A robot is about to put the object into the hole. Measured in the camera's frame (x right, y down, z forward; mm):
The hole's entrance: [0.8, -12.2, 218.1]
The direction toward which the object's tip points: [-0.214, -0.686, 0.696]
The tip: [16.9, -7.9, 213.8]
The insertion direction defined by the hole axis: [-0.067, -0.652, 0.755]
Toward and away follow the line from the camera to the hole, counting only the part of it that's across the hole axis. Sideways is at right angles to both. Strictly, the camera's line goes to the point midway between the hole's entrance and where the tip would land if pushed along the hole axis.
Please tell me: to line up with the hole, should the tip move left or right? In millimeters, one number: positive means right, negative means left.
-15.4
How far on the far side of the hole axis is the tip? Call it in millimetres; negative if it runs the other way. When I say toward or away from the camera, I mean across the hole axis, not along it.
2.8
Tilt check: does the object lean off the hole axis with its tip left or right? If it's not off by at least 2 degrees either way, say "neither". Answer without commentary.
left
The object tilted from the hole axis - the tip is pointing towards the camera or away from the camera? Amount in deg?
towards, 5 degrees
